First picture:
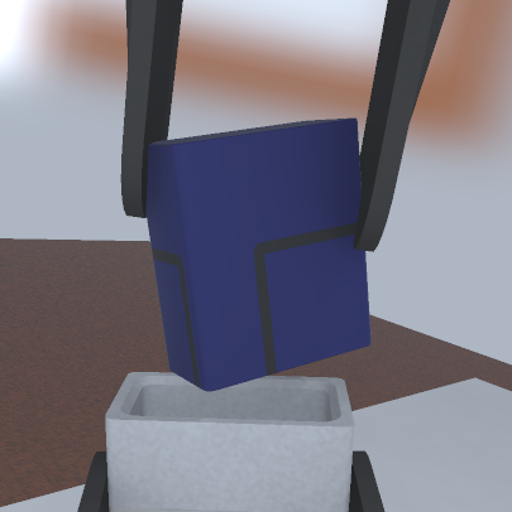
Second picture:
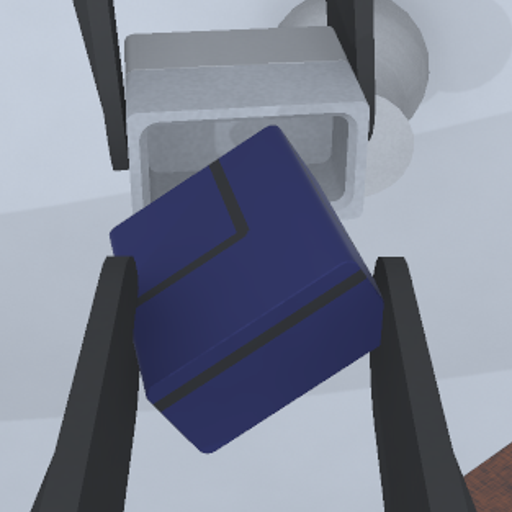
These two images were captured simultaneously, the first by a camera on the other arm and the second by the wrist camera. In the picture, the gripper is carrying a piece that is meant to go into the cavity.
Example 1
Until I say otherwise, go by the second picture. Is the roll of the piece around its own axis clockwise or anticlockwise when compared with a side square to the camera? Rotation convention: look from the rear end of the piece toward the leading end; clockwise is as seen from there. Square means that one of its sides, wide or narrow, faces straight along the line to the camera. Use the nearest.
anticlockwise
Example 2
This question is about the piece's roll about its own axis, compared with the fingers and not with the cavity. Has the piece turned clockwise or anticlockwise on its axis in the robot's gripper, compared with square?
anticlockwise
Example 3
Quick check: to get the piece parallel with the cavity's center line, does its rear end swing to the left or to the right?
left
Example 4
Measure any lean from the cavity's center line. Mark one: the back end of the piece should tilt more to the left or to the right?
left
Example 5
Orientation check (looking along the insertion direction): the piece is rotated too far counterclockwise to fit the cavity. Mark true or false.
True
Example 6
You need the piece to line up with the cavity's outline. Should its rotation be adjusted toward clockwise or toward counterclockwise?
It should be adjusted toward clockwise.
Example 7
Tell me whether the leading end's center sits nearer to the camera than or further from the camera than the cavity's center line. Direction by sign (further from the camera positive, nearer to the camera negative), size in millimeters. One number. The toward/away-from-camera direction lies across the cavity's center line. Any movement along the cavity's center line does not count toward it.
2.0
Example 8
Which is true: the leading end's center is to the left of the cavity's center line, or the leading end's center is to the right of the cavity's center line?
left
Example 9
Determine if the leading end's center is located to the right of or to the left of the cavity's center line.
left
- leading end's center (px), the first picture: (270, 356)
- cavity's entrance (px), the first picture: (232, 396)
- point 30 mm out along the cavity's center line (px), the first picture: (235, 161)
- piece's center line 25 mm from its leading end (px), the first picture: (250, 163)
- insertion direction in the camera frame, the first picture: [-0.01, 0.95, 0.32]
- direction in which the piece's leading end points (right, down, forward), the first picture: [0.11, 0.94, 0.32]
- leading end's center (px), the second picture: (215, 209)
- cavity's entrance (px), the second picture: (250, 168)
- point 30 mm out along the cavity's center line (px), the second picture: (283, 319)
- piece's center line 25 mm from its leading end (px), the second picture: (266, 337)
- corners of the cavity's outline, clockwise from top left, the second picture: (146, 129), (350, 118), (345, 204), (151, 217)
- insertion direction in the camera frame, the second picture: [-0.14, -0.50, 0.85]
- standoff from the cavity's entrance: 4.8 mm
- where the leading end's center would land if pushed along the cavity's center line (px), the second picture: (212, 189)
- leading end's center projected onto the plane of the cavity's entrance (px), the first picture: (269, 390)
